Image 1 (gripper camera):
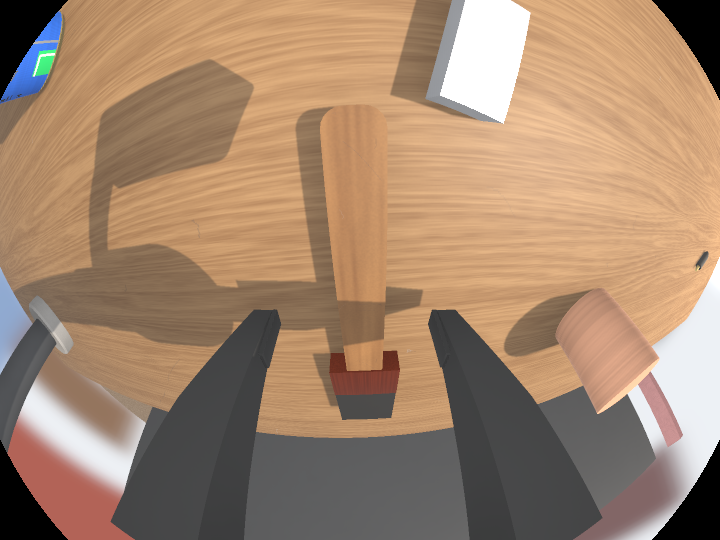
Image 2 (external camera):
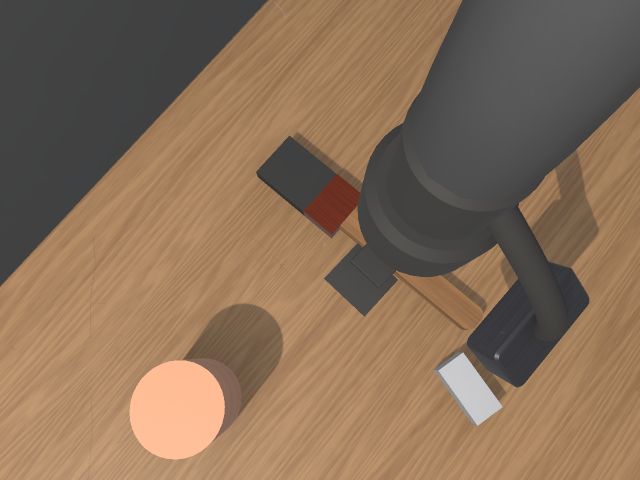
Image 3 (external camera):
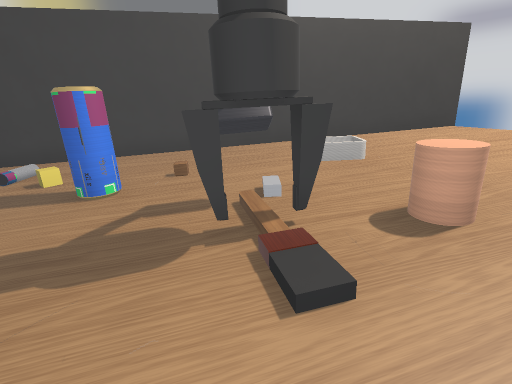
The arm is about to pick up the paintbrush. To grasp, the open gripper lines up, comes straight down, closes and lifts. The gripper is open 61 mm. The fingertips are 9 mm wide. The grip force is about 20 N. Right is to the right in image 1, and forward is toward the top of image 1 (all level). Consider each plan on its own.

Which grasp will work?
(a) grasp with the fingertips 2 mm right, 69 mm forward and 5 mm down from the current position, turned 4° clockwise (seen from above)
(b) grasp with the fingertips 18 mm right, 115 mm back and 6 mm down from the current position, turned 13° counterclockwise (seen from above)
(a)

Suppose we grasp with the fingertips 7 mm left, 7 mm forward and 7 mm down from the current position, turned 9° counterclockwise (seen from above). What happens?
It's held firmly, and lifts cleanly.

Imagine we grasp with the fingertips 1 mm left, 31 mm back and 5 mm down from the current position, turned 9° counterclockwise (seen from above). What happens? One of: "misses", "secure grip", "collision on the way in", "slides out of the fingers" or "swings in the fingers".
secure grip

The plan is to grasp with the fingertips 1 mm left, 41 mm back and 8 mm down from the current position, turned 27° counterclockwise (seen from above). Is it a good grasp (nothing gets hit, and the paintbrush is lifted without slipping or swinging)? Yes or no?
Yes

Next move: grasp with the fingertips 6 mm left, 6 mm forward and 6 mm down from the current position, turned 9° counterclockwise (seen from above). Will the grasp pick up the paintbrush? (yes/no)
yes

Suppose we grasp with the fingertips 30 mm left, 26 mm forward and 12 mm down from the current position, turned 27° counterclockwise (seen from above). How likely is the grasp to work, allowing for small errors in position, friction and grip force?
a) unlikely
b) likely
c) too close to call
a
